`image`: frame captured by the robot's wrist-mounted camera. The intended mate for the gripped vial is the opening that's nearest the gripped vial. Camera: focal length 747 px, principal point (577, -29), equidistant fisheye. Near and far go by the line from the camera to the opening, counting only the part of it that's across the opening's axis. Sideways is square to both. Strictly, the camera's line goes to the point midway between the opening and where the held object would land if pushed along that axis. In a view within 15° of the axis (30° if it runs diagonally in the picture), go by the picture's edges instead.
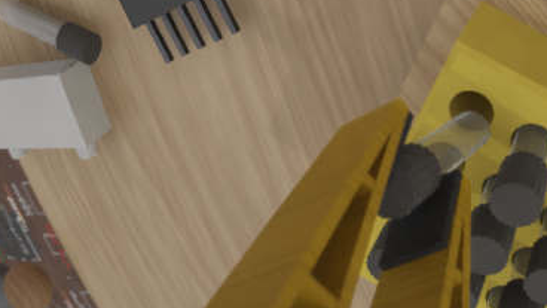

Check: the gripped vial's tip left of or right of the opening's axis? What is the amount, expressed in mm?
right, 2.2 mm
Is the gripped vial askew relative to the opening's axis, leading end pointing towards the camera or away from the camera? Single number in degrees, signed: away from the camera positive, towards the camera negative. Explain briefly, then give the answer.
Leading end at (473, 128)
30 mm back along its center line: (424, 163)
If it were straight, that would be at (443, 195)
The difference has a component of 18.6 px towards the camera
At about 3.72 px/mm, that's 18.6 / 3.72 = 5.0 mm
Its tail end leans asin(5.0 / 30) = 10° that way, so its leading end points away from the camera
Answer: 10
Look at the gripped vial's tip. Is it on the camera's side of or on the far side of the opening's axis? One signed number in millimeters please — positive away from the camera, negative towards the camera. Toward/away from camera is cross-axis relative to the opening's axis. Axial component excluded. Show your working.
Leading end at (473, 128), opening at (471, 111)
Gap along the axis ≈ 1.3 mm
Pushed straight in, it lands at (474, 126)
Its miss has a component of 12.5 px away from the camera
Scale that way ≈ 3.42 px/mm
Offset = 12.5 / 3.42 = 3.7 mm
Answer: 3.7
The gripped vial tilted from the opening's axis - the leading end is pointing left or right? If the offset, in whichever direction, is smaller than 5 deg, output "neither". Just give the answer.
right
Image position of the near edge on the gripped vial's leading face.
(480, 114)
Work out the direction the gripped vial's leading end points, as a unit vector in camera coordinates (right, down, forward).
[0.21, -0.05, 0.98]
